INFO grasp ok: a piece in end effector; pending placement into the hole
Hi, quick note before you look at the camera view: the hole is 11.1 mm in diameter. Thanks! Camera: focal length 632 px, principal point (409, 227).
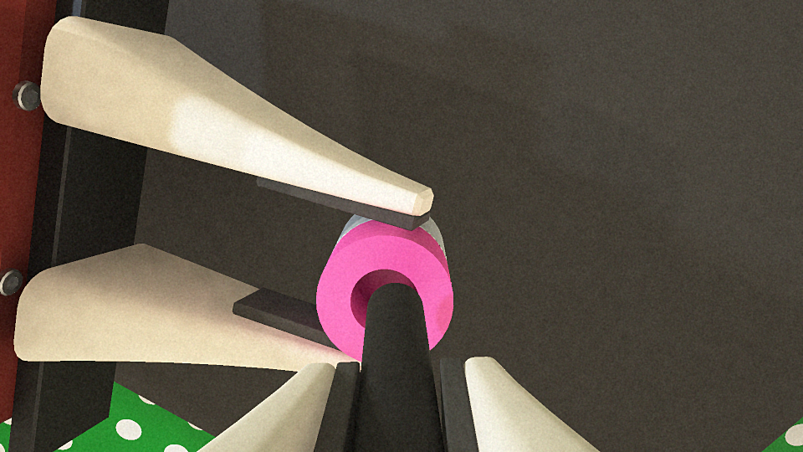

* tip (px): (395, 309)
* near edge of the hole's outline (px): (388, 269)
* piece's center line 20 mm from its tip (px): (396, 369)
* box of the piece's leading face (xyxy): [367, 282, 423, 335]
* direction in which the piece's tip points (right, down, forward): [-0.03, -0.22, 0.97]
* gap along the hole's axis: 7.8 mm
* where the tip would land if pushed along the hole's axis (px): (396, 292)
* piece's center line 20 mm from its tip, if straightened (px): (390, 369)

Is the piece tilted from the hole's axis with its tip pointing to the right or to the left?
left

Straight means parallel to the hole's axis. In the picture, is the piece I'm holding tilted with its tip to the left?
Yes

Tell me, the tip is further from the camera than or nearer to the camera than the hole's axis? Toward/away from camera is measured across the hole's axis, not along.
nearer

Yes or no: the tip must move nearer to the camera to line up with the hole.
no
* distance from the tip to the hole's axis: 2.5 mm
